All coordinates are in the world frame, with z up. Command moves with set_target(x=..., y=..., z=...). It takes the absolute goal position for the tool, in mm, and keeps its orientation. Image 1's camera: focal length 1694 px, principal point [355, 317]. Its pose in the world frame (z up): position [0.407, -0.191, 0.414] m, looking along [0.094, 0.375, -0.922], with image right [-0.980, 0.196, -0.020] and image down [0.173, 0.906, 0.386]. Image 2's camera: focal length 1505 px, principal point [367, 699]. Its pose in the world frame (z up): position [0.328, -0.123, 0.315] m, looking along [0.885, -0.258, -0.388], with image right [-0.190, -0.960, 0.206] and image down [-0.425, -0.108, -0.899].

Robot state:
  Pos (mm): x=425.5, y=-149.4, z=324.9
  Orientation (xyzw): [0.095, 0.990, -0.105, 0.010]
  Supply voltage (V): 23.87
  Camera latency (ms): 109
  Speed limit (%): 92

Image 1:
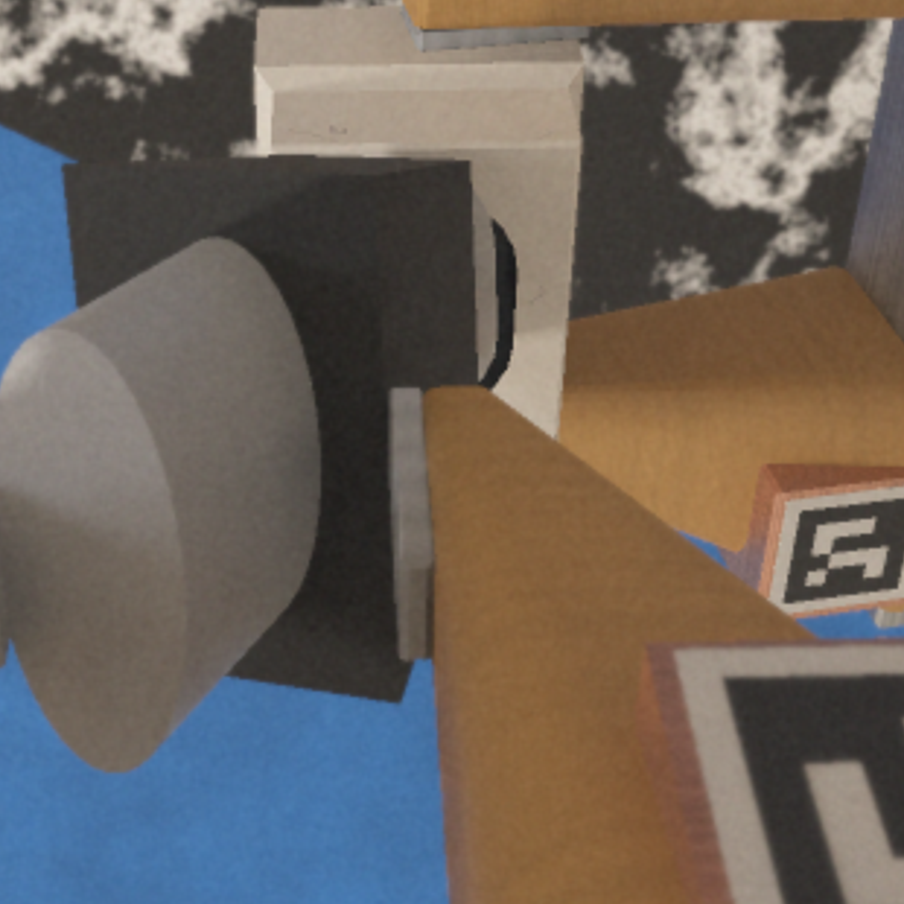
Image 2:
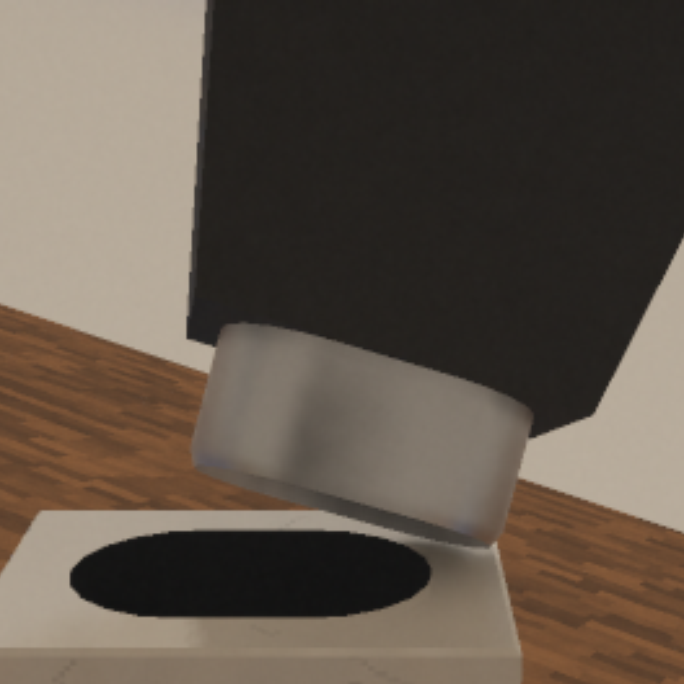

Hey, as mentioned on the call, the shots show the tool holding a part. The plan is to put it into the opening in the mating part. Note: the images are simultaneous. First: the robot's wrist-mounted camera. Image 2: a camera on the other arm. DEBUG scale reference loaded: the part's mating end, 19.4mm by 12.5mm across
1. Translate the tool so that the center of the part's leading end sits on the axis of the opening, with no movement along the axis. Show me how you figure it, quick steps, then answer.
Now at x=425.5, y=-149.4, z=324.9
Move by x=0.8, y=5.5, z=-1.2
x: 425.5 + 0.8 = 426.3
y: -149.4 + 5.5 = -143.9
z: 324.9 - 1.2 = 323.7
=> set_target(x=426.3, y=-143.9, z=323.7)
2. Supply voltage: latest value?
23.87 V
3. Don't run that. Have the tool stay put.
set_target(x=425.5, y=-149.4, z=324.9)
